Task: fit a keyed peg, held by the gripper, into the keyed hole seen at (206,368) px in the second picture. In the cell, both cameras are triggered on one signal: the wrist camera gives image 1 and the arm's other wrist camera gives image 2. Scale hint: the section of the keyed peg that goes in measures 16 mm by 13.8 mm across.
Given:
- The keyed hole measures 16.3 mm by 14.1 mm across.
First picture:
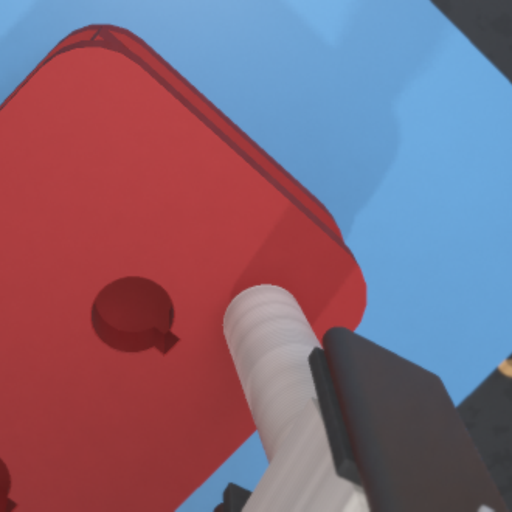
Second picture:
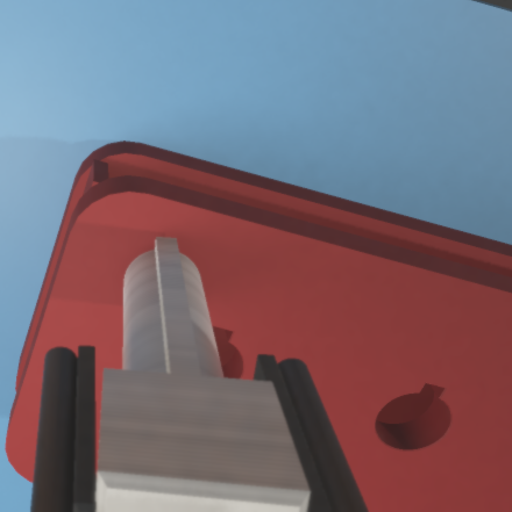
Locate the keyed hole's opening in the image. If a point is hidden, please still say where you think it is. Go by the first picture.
[132, 315]

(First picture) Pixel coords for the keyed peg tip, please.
[262, 321]

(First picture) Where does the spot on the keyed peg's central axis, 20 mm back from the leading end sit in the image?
[289, 382]

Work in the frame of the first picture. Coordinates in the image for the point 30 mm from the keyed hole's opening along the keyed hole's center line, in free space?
[125, 411]

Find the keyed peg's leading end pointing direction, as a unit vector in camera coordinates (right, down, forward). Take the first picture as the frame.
[-0.20, -0.22, 0.95]

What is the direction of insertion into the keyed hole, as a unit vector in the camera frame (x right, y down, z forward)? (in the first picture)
[-0.11, -0.21, 0.97]

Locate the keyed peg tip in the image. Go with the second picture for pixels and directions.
[162, 284]

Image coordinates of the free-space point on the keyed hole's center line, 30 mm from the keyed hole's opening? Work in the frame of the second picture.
[232, 487]

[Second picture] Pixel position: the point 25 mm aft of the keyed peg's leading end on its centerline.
[170, 356]

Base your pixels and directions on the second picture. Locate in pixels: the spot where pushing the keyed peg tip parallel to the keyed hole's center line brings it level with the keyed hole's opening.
[160, 276]

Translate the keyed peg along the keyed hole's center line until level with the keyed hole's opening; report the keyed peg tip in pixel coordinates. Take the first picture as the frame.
[260, 314]

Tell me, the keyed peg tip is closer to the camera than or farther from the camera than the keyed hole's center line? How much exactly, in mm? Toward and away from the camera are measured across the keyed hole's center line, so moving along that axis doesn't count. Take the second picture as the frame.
21.6 mm closer

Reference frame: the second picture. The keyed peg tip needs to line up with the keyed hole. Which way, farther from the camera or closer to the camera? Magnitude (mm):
21.6 mm farther

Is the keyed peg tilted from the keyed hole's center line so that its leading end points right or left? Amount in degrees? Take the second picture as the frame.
1° right

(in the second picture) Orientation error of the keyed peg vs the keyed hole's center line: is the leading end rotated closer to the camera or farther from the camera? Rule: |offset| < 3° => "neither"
Farther

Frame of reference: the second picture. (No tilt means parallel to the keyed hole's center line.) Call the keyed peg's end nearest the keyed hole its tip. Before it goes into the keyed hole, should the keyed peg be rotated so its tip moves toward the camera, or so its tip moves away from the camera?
It should be rotated so its tip moves toward the camera.

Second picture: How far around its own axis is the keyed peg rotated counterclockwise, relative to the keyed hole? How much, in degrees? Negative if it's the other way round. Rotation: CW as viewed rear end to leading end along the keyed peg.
14

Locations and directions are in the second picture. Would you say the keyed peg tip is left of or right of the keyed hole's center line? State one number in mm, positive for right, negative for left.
-5.1

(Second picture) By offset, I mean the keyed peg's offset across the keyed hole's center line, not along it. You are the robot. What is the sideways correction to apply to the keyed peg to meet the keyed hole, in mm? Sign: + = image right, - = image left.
+5.1 mm
